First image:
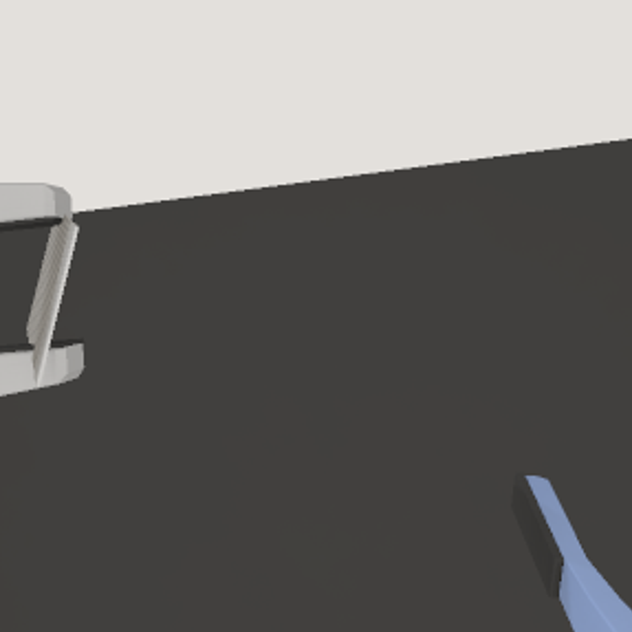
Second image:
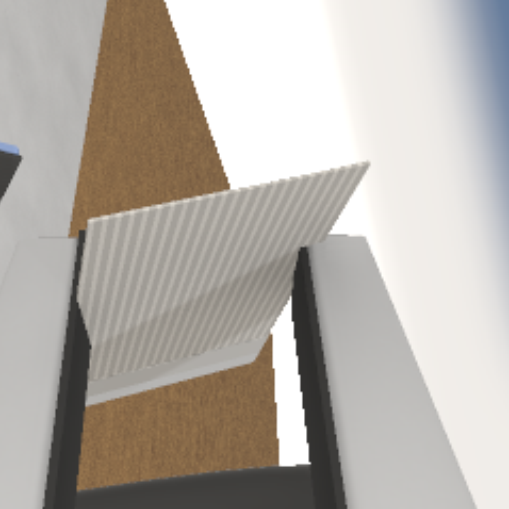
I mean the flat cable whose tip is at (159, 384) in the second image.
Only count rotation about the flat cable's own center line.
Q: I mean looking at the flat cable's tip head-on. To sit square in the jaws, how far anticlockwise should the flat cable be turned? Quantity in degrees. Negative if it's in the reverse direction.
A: 18
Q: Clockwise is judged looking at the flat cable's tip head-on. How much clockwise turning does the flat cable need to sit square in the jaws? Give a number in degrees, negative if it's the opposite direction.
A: -18
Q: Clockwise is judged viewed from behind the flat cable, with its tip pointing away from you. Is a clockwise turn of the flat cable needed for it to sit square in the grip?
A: Yes
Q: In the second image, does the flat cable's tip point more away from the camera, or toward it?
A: Away
